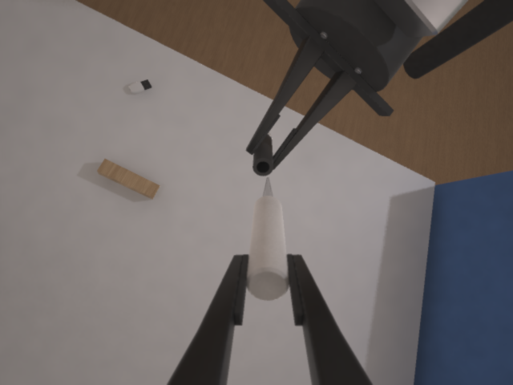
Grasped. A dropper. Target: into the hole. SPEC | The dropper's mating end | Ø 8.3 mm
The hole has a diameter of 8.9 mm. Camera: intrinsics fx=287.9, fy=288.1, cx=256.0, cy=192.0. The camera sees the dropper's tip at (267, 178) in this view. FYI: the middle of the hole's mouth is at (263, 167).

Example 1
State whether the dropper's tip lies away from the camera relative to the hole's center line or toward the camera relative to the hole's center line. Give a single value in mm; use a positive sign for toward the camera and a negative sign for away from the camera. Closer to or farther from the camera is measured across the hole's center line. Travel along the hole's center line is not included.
-2

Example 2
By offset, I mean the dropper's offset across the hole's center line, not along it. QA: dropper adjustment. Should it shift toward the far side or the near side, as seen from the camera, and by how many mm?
Near side, 2 mm
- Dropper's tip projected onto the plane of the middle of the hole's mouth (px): (267, 169)
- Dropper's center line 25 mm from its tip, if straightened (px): (268, 200)

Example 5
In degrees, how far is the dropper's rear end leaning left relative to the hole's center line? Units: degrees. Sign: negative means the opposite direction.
+1

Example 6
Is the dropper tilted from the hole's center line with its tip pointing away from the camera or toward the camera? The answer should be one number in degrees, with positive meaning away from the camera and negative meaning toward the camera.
+10

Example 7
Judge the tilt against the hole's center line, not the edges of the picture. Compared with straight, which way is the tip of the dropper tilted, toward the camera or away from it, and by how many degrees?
Away from the camera, 10°
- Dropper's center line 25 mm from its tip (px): (267, 194)
